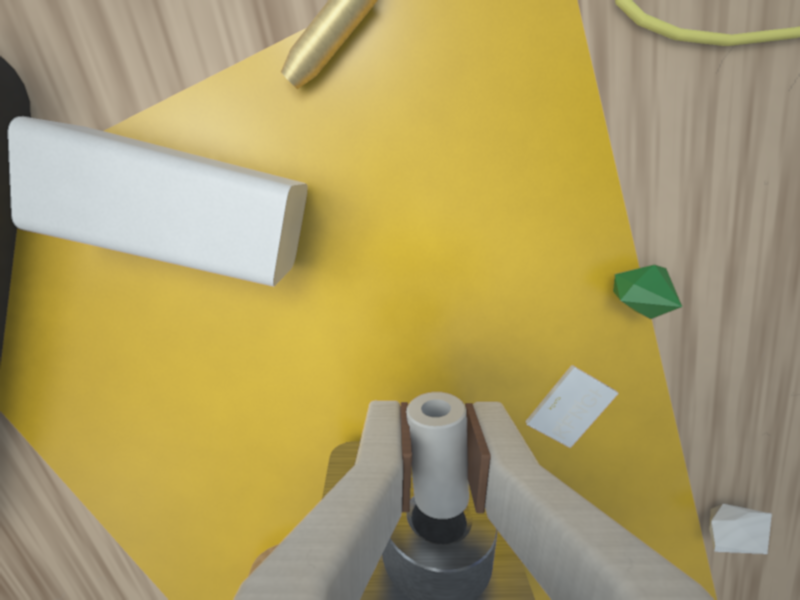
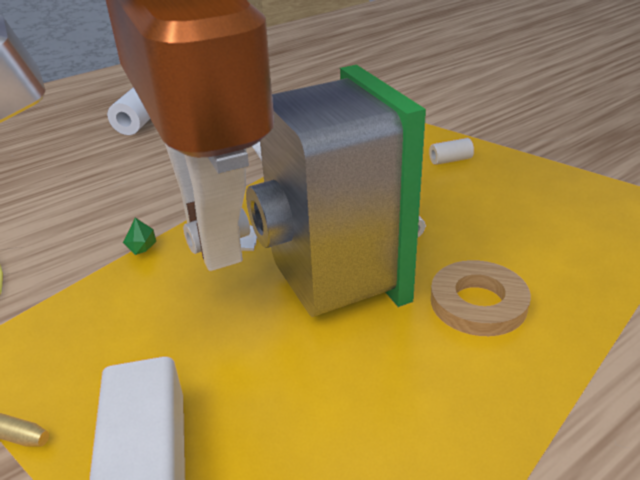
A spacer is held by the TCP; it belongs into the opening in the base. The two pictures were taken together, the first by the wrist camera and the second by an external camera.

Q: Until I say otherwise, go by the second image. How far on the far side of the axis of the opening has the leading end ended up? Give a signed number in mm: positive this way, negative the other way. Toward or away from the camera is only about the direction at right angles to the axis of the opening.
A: +0.3
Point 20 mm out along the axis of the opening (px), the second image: (218, 228)
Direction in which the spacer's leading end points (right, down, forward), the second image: [0.86, -0.31, 0.40]
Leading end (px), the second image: (243, 221)
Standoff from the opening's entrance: 7.0 mm
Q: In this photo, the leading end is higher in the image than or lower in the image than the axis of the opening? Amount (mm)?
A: Higher, 0.1 mm
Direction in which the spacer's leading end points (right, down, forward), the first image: [0.09, 0.94, 0.32]
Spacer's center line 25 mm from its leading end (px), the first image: (436, 420)
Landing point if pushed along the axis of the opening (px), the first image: (440, 514)
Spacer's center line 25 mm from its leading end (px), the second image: (196, 236)
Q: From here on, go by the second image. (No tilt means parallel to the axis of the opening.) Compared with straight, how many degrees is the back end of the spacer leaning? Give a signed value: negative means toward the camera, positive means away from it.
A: -5°
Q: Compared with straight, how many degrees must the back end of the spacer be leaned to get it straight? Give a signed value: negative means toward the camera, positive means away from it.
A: +5°
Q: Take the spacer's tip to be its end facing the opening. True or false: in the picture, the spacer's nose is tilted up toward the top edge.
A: True
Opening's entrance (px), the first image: (439, 514)
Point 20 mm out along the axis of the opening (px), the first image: (443, 457)
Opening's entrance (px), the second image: (256, 217)
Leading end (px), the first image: (441, 494)
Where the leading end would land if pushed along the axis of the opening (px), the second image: (256, 217)
